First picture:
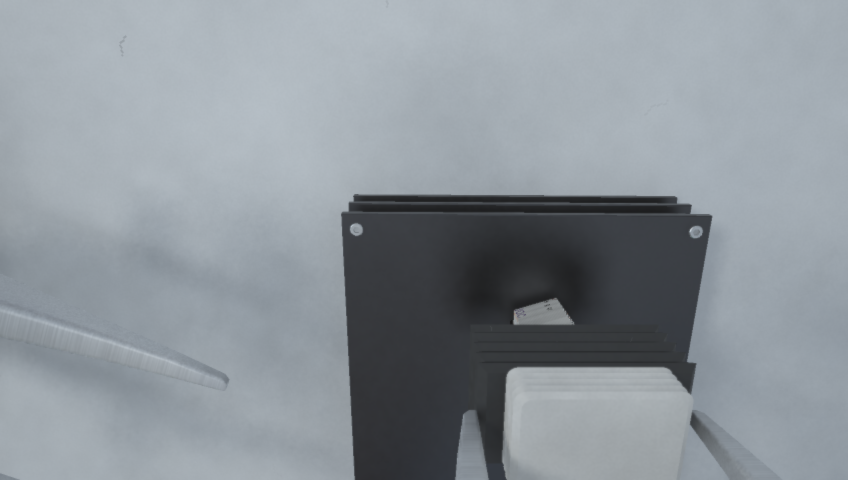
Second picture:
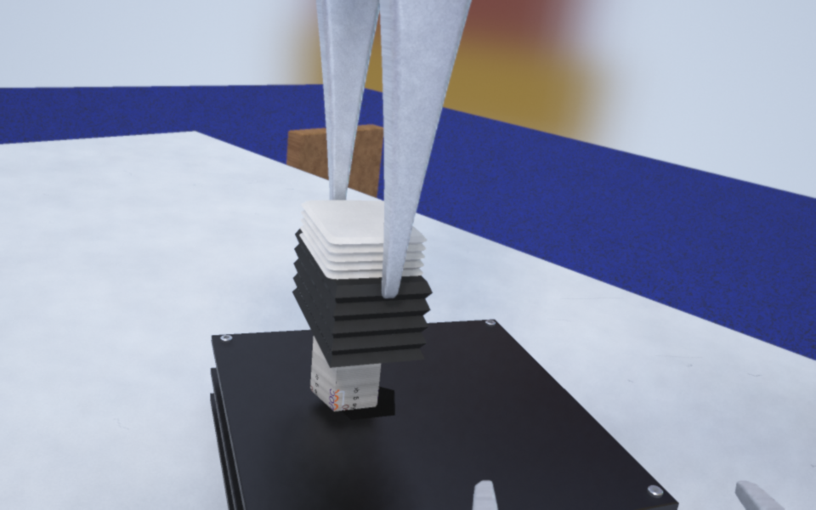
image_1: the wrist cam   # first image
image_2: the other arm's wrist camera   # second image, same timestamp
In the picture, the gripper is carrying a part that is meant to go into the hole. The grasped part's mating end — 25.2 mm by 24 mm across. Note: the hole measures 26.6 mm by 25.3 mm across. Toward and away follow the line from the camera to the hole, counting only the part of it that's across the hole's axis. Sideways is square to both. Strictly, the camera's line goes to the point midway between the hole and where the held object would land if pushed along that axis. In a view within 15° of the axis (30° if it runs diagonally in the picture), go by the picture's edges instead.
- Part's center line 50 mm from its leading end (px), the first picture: (580, 410)
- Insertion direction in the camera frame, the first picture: [0.03, -0.30, 0.95]
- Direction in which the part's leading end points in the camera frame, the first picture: [0.00, -0.29, 0.96]
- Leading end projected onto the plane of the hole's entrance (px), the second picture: (346, 401)
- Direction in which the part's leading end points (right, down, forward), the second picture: [-0.10, 0.94, 0.34]
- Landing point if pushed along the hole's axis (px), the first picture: (539, 323)
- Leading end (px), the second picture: (347, 393)
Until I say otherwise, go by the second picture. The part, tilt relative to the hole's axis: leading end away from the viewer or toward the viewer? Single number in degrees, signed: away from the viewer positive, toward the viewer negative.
-1
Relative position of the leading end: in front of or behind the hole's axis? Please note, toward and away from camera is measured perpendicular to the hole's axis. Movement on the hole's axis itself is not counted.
In front
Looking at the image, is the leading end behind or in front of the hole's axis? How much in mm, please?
In front, 2.5 mm
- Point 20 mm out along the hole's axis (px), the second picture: (369, 351)
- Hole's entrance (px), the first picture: (539, 340)
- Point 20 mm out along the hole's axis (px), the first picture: (550, 369)
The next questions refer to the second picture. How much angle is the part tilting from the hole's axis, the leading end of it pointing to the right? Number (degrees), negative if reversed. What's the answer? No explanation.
1
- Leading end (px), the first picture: (541, 328)
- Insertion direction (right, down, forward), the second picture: [-0.12, 0.93, 0.36]
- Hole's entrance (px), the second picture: (364, 399)
